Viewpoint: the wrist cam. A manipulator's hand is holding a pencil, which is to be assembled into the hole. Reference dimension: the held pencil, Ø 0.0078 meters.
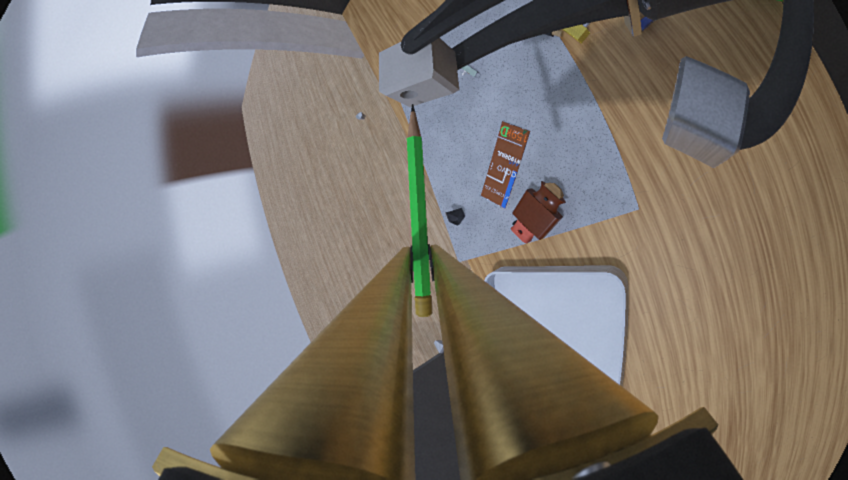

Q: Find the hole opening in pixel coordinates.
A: (408, 94)
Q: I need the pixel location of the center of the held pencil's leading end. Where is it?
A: (412, 104)
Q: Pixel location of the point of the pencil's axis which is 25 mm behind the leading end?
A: (415, 153)
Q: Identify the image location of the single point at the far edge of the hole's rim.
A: (409, 98)
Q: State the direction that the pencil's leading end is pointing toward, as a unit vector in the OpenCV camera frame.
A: [-0.06, -1.00, -0.01]
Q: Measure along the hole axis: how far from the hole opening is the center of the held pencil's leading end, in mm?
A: 2.9 mm
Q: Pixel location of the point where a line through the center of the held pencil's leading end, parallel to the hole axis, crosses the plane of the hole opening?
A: (412, 99)
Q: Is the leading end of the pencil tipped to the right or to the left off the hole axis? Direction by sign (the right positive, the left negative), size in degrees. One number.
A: 0
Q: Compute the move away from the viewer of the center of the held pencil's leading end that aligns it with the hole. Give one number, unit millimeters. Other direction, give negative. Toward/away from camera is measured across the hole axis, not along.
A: -4.7
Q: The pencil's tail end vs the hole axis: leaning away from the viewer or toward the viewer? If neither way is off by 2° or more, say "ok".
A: ok
